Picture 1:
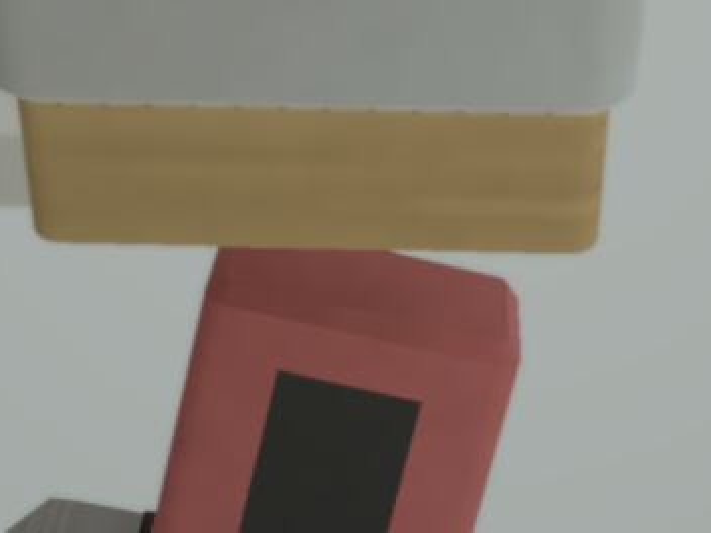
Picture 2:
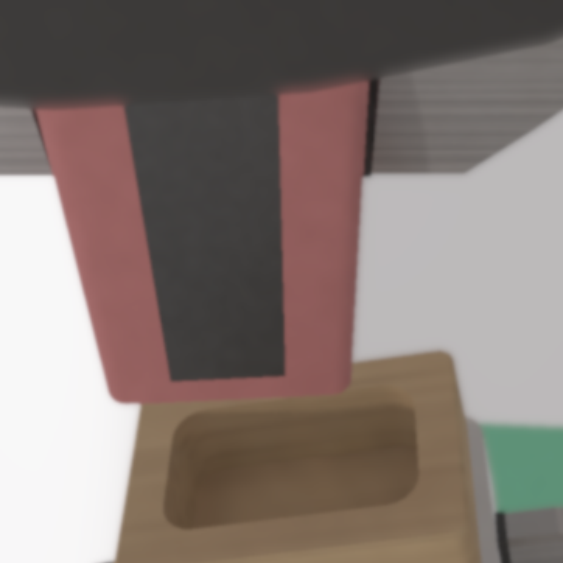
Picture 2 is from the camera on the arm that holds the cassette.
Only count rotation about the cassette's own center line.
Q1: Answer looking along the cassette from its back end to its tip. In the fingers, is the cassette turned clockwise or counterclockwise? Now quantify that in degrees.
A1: 3° counterclockwise

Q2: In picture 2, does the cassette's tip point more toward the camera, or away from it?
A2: Away

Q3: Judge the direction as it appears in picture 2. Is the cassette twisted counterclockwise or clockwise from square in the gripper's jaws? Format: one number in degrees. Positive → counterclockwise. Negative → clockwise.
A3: 3

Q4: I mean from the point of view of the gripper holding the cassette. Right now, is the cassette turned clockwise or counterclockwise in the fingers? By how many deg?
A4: 3° counterclockwise

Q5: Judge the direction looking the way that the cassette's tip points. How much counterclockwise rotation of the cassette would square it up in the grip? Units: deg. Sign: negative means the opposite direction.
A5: -3
